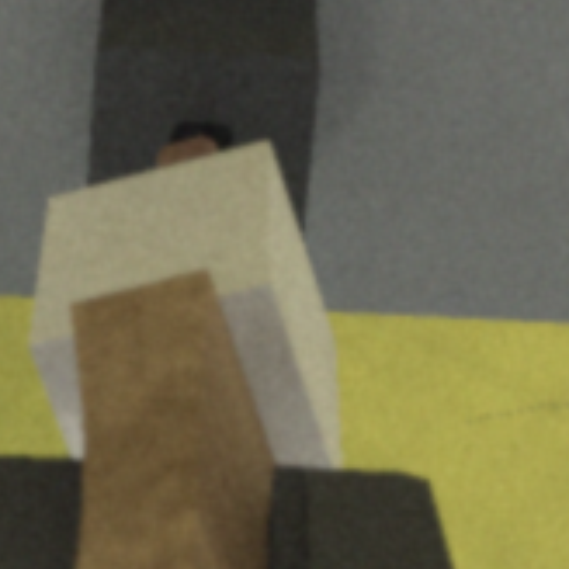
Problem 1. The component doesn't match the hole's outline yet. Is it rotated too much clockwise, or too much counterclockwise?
It's rotated too much counterclockwise.
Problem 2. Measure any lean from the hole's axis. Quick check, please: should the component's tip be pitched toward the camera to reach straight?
Yes
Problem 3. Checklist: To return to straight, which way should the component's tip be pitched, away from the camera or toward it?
The tip should be pitched 2° toward the camera.
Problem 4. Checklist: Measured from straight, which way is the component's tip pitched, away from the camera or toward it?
The tip is pitched 2° away from the camera.
